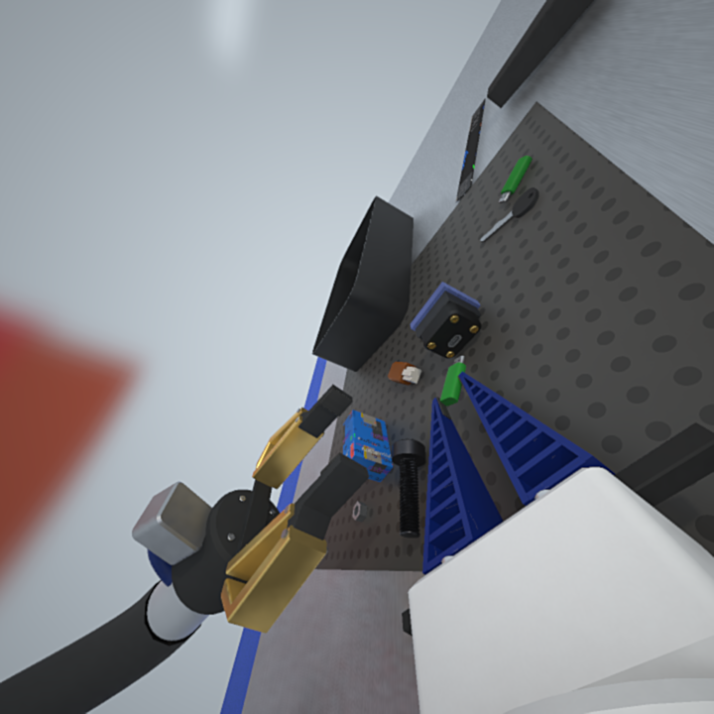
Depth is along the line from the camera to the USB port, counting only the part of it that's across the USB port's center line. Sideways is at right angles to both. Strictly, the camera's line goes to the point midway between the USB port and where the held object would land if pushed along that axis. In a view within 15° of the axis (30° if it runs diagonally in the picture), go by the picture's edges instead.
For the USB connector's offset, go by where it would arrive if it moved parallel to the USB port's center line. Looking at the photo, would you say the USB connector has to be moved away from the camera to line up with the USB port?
No

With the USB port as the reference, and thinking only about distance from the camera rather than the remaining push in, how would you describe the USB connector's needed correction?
Closer to the camera

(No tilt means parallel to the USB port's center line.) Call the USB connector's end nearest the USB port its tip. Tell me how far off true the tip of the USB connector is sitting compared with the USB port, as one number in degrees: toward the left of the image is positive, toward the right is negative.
-26°

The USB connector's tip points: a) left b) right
b

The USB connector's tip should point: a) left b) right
a

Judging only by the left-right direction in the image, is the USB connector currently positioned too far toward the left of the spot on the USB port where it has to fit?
Yes

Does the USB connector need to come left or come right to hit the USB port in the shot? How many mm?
Right, 1.0 mm

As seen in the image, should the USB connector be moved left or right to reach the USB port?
Right

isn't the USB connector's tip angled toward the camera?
yes

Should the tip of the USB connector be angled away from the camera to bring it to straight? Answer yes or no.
yes

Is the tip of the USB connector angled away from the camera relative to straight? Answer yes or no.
no
